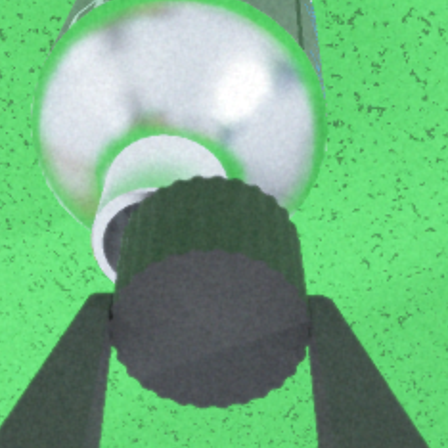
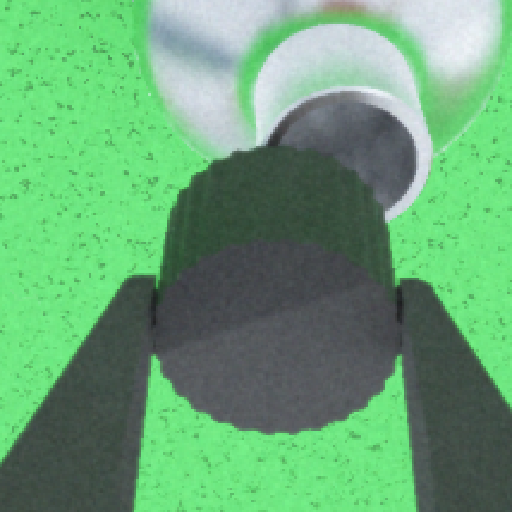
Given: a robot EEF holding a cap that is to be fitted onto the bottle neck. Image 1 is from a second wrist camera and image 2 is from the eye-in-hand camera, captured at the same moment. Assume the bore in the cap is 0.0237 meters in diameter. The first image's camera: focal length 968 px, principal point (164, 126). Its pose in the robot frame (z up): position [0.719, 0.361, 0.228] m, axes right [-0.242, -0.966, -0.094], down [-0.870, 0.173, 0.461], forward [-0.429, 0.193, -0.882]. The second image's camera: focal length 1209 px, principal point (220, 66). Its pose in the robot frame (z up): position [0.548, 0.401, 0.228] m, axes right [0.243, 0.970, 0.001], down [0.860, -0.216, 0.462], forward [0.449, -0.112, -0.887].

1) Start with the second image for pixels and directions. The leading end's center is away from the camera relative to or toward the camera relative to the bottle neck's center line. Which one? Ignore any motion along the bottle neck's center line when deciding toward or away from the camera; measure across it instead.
Away
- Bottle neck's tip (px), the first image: (157, 247)
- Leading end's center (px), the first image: (210, 252)
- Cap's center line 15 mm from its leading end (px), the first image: (209, 313)
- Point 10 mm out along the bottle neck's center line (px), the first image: (150, 283)
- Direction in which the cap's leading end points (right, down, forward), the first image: [0.05, -0.46, 0.89]
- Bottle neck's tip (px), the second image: (346, 164)
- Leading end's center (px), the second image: (277, 239)
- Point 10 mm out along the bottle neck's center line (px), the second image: (353, 208)
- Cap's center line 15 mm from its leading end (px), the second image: (276, 317)
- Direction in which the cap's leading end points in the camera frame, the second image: [0.05, -0.46, 0.89]
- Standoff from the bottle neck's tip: 8.7 mm
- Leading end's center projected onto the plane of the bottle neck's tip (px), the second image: (274, 200)
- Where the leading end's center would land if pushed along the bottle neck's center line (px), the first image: (213, 221)
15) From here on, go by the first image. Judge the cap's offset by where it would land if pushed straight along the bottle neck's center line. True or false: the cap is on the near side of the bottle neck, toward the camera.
True
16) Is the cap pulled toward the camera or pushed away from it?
pulled
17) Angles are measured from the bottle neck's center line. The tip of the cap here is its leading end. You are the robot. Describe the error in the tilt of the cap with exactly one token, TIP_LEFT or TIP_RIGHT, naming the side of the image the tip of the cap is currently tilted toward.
TIP_LEFT
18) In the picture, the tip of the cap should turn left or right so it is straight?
right
